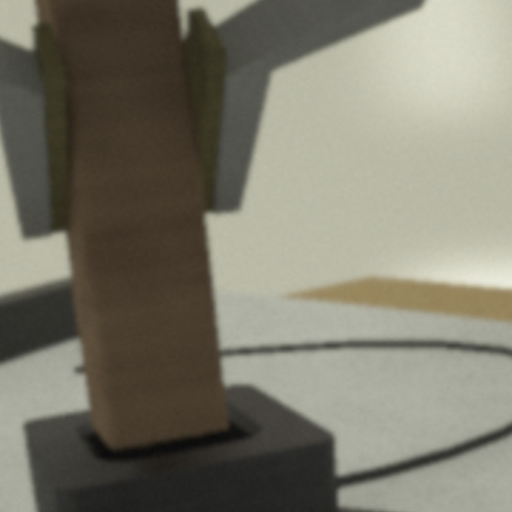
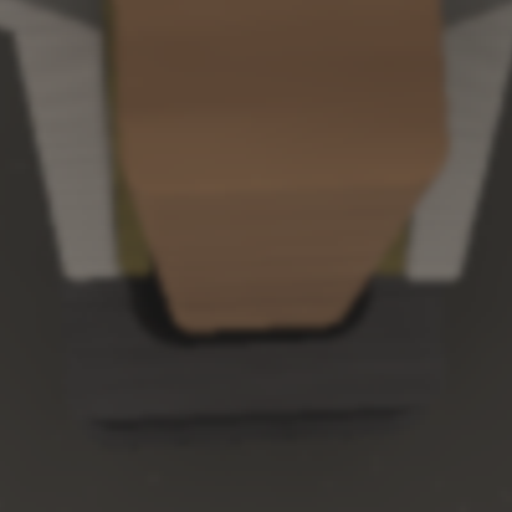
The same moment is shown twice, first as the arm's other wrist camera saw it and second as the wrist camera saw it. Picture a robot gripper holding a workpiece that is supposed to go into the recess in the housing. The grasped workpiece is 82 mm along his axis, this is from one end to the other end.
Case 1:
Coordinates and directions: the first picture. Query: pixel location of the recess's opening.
(166, 428)

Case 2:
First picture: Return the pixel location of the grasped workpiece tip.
(157, 425)

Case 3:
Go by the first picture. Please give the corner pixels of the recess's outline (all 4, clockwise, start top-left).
(79, 424), (215, 400), (262, 434), (107, 462)

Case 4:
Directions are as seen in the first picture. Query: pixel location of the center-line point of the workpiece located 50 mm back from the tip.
(112, 66)

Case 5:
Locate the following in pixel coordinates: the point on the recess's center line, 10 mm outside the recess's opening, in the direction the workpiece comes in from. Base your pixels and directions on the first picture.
(157, 358)

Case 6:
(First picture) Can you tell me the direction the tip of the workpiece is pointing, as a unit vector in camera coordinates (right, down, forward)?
[0.13, 0.96, 0.26]

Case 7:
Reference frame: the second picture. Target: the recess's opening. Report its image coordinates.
(247, 223)

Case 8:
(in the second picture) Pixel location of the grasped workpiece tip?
(256, 241)

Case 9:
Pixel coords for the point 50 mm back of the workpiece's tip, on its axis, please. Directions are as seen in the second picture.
(266, 143)

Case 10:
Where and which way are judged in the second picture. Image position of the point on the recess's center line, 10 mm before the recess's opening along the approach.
(248, 208)

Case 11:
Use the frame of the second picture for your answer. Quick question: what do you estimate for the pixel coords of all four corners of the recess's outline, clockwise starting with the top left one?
(135, 124), (349, 114), (361, 325), (144, 335)

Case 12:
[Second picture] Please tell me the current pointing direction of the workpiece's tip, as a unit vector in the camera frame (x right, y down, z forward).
[0.00, -0.08, 1.00]

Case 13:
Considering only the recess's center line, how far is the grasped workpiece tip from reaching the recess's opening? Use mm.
0.2 mm

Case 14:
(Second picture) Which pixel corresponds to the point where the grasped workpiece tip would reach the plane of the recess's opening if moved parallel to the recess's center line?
(256, 241)

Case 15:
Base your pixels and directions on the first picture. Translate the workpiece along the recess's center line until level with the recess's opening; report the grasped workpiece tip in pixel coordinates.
(157, 426)

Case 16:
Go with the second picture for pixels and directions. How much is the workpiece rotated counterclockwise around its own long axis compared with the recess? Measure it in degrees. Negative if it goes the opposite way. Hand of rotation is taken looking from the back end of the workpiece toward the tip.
0

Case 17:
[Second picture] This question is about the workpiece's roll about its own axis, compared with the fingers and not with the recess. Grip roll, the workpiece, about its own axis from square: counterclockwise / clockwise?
Counterclockwise

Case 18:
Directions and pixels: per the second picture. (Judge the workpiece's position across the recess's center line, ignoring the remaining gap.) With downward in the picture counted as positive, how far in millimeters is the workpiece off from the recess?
+1.8 mm

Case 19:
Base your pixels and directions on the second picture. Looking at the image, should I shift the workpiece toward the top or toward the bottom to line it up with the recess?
Shift it toward the top of the image.

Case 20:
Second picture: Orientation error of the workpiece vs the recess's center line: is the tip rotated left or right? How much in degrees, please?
0 deg
